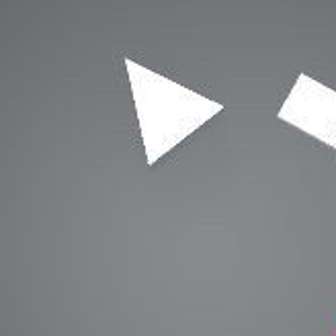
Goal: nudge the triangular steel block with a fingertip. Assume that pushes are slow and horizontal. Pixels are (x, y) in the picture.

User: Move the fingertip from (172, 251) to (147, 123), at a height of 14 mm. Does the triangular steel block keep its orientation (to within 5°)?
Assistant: No

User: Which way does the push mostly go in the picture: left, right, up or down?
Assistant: up
